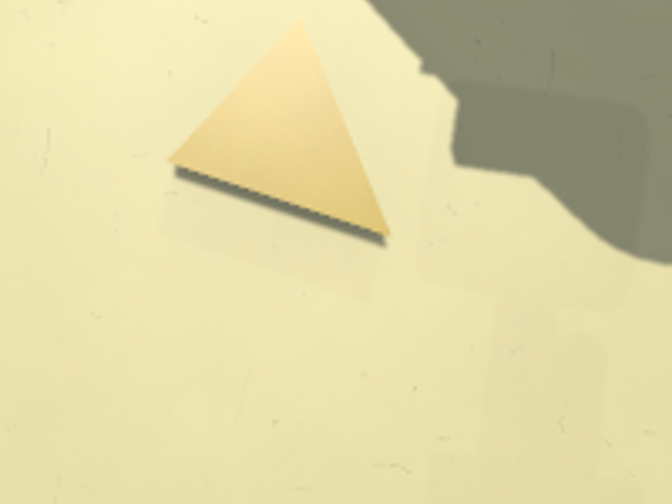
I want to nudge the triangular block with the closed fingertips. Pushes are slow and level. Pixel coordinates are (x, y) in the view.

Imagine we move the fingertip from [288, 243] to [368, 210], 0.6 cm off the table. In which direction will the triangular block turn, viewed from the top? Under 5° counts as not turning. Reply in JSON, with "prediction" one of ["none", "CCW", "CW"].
{"prediction": "CCW"}
